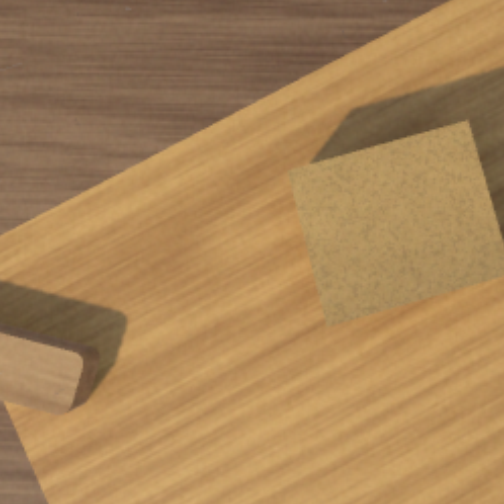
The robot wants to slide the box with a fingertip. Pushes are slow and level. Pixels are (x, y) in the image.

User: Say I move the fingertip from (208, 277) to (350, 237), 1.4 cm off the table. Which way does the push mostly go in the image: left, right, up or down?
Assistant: right

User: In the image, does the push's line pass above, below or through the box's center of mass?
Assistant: Through it

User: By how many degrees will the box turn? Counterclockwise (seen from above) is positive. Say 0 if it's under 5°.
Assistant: 0
